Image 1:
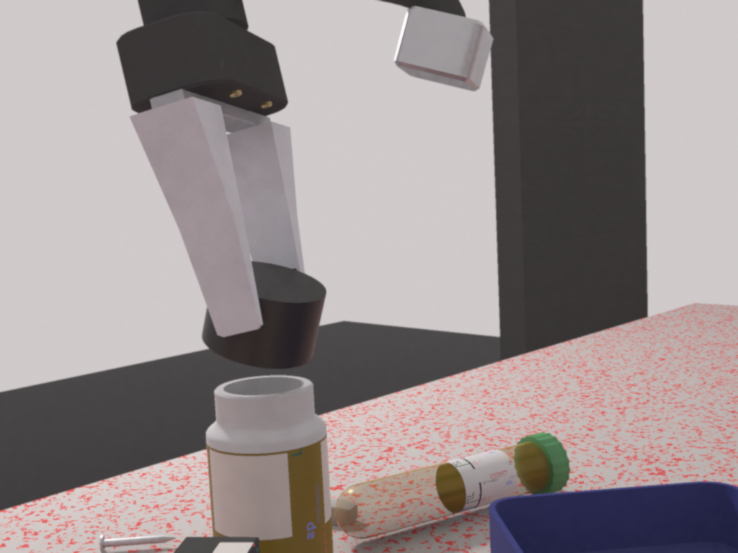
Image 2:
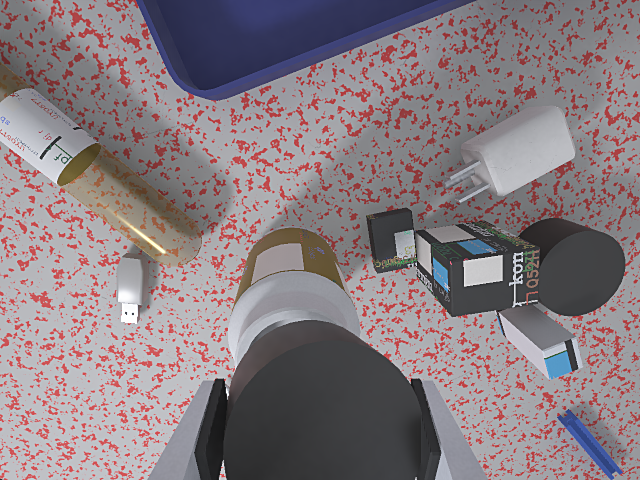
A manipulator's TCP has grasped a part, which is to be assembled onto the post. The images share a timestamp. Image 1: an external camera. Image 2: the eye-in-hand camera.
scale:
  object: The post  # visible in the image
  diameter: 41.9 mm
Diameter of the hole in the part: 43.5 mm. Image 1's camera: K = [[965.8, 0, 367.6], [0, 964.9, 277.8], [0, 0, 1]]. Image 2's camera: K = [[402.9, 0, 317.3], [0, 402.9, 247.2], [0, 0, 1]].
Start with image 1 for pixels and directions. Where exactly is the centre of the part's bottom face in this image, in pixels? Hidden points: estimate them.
(257,344)

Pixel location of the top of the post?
(263,385)

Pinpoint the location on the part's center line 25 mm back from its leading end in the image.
(268,289)

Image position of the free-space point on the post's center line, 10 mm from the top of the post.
(262,362)

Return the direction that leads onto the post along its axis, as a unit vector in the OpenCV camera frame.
[0.05, 0.99, 0.11]

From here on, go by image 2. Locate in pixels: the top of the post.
(296,363)

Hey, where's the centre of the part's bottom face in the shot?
(308,398)

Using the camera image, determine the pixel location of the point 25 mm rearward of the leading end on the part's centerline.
(324,435)

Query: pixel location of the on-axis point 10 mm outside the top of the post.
(296,381)

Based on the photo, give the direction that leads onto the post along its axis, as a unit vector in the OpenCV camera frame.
[-0.08, -0.29, 0.95]

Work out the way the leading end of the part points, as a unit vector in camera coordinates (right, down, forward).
[-0.18, 0.01, 0.98]

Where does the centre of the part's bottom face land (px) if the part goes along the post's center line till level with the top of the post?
(305,363)

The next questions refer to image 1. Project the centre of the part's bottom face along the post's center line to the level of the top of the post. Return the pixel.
(260,387)

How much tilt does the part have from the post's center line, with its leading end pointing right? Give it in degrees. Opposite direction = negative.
-14

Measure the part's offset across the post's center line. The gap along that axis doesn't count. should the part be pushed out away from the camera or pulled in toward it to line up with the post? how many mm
pushed out away from the camera, 3 mm

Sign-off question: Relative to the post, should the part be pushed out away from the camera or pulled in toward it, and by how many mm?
Out away from the camera, 3 mm

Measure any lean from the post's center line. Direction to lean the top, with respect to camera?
Away from the camera.

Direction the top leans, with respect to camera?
Toward the camera.

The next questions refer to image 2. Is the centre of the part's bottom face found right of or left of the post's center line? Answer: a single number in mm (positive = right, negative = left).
+3

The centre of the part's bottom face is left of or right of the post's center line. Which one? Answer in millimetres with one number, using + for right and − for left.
+3
